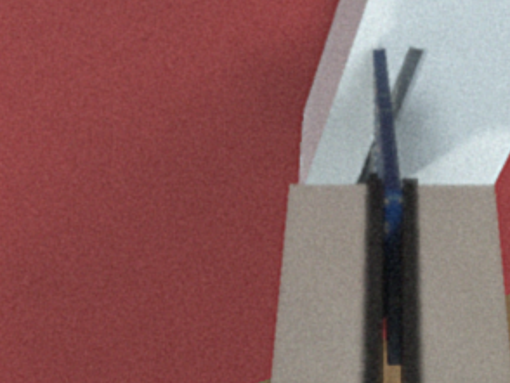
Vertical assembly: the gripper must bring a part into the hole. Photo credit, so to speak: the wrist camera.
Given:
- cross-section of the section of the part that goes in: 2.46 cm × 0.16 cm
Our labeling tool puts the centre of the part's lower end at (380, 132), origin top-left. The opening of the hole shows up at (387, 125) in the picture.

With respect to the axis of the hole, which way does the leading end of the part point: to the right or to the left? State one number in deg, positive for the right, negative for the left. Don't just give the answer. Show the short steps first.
Leading end at (380, 132)
30 mm back along its center line: (393, 279)
If it were straight, that would be at (383, 301)
The difference has a component of 10.7 px to the right
At about 9.16 px/mm, that's 10.7 / 9.16 = 1.2 mm
Its back end leans asin(1.2 / 30) = 2° that way, so its leading end points to the left
Answer: -2
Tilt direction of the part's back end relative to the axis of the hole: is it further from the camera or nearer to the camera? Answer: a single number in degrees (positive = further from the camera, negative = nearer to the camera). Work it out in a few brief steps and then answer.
Leading end at (380, 132)
30 mm back along its center line: (393, 279)
If it were straight, that would be at (383, 301)
The difference has a component of 19.9 px nearer to the camera
At about 6.34 px/mm, that's 19.9 / 6.34 = 3.1 mm
Its back end leans asin(3.1 / 30) = 6° that way, so its leading end points further from the camera
Answer: -6
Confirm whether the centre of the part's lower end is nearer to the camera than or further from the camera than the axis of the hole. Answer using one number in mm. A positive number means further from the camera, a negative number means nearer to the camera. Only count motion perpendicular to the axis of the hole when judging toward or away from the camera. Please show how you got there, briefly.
Leading end at (380, 132), hole at (387, 125)
Gap along the axis ≈ 2.5 mm
Pushed straight in, it lands at (379, 120)
Its miss has a component of 5.1 px nearer to the camera
Scale that way ≈ 5.99 px/mm
Offset = 5.1 / 5.99 = 0.9 mm
Answer: -0.9
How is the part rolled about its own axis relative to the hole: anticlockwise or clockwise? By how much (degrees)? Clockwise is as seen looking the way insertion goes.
18° anticlockwise
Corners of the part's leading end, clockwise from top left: (372, 48), (385, 48), (387, 208), (375, 208)
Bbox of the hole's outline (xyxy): [353, 48, 423, 195]
